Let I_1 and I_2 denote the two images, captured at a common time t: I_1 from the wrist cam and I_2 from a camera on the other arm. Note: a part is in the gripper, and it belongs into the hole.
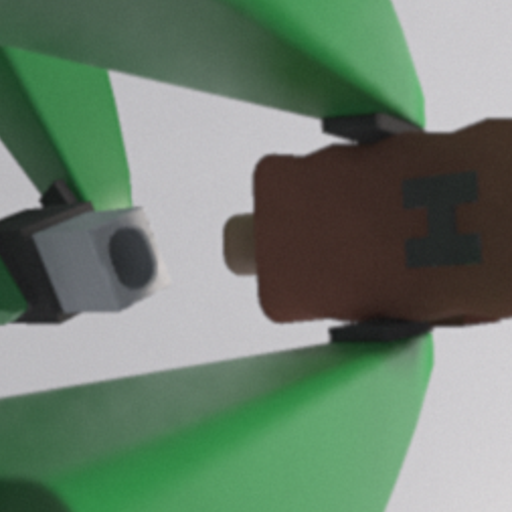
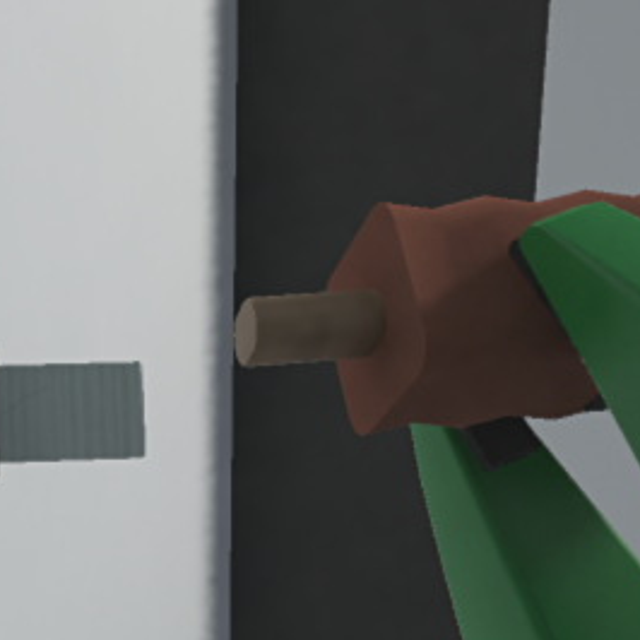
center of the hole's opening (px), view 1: (133, 258)
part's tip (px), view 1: (238, 245)
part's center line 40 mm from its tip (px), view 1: (454, 225)
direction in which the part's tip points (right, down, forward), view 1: [-0.82, 0.06, 0.57]
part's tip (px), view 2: (244, 333)
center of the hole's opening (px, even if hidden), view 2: (132, 412)
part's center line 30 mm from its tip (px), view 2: (495, 314)
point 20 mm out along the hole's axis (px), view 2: (306, 407)
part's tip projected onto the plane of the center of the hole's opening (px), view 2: (126, 336)
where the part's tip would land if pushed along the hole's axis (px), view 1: (181, 248)
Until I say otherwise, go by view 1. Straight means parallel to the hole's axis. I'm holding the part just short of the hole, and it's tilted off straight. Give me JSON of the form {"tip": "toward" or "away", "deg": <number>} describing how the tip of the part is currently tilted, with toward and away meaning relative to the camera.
{"tip": "toward", "deg": 3}
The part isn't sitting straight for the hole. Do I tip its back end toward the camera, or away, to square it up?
Toward
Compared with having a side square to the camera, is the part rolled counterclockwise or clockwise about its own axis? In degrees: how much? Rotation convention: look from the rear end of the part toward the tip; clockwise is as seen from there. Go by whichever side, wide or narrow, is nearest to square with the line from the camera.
clockwise, 4 deg
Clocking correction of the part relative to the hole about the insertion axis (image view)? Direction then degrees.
CCW 22 deg
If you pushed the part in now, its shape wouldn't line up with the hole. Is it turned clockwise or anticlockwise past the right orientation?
It's turned clockwise past it.
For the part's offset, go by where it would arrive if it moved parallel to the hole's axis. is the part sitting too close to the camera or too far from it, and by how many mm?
too far from the camera, 9.0 mm
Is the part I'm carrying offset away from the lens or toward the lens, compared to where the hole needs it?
It's offset away from the lens.
